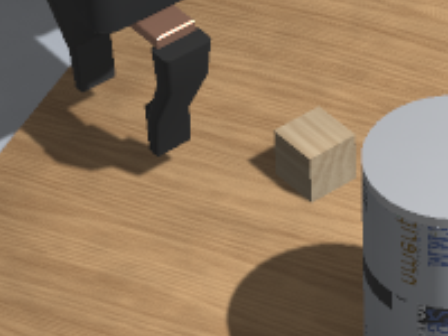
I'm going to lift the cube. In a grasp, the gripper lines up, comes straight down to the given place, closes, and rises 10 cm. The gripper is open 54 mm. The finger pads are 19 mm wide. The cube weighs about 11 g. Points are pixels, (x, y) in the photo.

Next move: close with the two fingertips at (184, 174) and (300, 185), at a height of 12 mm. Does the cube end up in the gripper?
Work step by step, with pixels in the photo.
Way in: a finger hits the cube at (303, 154).
Answer: No.
